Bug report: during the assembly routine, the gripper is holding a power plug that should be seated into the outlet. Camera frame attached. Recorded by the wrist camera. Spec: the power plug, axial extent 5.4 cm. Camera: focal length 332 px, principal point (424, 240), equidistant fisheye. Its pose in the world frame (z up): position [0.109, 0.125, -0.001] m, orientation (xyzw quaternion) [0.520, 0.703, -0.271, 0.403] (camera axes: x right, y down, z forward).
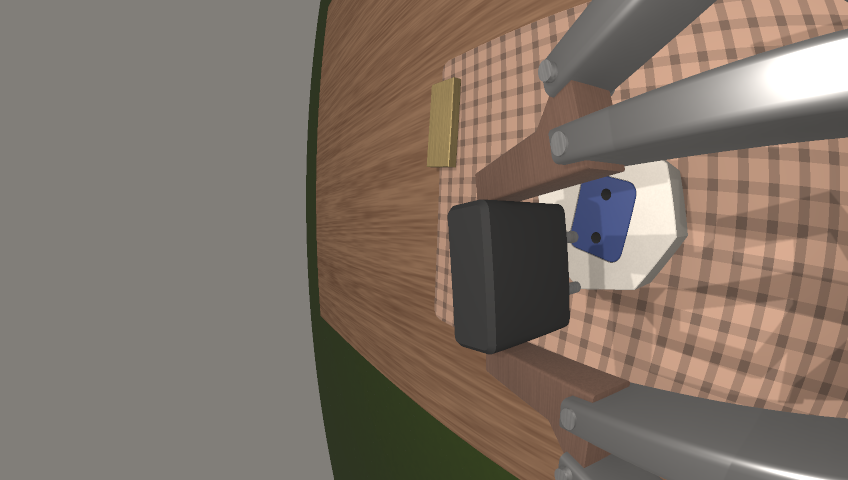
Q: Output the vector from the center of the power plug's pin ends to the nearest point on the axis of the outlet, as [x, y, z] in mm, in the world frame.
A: [-17.0, -4.4, 0.0]
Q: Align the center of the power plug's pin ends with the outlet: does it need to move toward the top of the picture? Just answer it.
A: yes
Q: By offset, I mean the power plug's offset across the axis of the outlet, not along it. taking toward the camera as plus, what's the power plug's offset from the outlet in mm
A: -2.1 mm
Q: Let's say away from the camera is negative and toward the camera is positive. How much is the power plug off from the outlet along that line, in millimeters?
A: -2.1 mm
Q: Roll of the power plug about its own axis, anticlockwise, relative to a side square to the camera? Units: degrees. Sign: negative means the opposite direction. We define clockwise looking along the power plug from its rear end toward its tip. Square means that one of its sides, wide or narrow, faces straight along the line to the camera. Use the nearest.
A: -7
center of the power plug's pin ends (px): (575, 261)
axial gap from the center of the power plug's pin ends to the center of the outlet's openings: 20.0 mm
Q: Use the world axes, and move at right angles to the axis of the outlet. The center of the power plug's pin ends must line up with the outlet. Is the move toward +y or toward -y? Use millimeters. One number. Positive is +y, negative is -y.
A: -4.4
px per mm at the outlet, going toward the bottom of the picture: 2.4
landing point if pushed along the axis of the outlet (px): (599, 257)
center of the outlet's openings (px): (601, 216)
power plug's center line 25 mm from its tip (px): (535, 268)
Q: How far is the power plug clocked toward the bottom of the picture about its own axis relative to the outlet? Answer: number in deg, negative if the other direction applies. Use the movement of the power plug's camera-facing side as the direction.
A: -22
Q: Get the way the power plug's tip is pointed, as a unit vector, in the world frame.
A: [0.00, 0.00, -1.00]
